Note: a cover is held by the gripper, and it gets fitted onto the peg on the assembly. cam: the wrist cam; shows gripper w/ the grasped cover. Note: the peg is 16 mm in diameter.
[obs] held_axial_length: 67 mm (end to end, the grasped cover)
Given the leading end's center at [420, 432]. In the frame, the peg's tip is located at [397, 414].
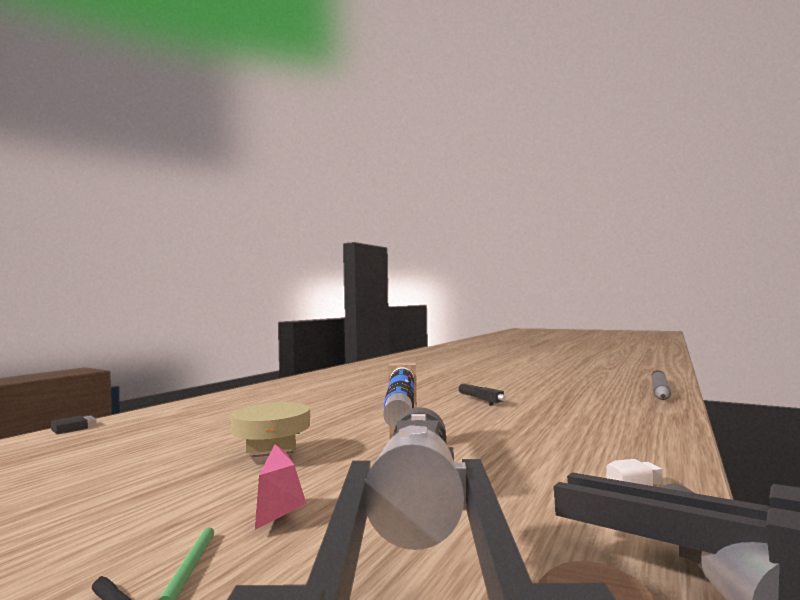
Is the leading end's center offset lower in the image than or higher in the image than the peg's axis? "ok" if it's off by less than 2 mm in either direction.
ok

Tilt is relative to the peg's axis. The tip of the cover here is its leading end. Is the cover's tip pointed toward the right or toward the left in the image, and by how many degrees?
Toward the right, 3°

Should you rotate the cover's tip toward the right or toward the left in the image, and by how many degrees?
Toward the left, 3°

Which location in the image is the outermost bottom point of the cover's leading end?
[420, 458]

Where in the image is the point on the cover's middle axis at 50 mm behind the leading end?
[415, 475]

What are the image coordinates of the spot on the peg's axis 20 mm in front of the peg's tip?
[396, 424]

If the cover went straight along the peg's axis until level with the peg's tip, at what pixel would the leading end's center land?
[419, 412]
